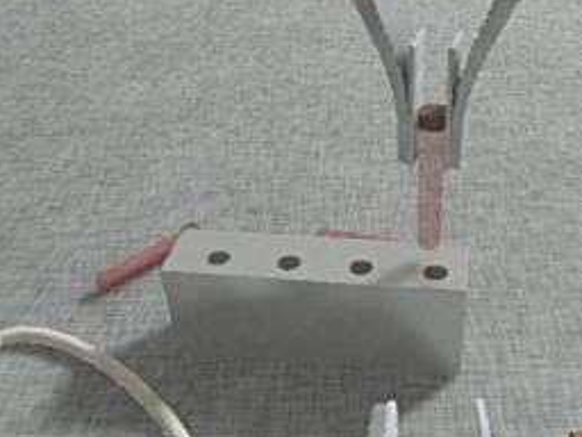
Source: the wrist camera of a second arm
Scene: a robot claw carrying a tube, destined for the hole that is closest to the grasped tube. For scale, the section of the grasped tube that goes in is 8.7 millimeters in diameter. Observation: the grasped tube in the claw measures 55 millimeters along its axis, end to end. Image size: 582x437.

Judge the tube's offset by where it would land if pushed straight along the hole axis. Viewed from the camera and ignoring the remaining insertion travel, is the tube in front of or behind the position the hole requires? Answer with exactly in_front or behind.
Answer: behind
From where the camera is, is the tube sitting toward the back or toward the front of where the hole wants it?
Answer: back
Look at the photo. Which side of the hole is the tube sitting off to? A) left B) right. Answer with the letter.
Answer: A
